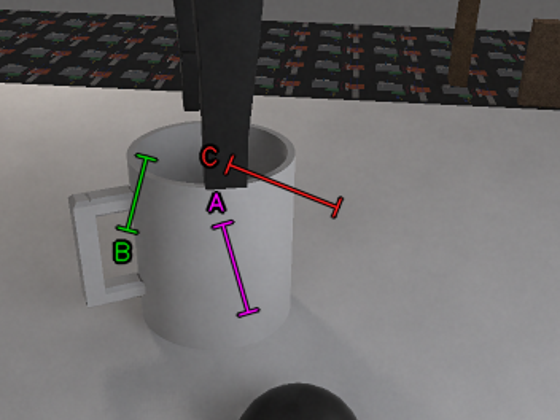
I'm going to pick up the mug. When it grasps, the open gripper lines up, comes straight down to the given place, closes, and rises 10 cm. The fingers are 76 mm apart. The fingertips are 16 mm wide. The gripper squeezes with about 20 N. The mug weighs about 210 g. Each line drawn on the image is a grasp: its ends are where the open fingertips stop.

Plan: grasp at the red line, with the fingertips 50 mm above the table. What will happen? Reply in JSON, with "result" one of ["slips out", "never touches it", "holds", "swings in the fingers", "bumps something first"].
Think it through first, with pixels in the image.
Open fingertips: (229, 164) and (337, 207)
Way in: clear.
Between the pads: nothing. They close 5 mm to the side of it.
Answer: {"result": "never touches it"}
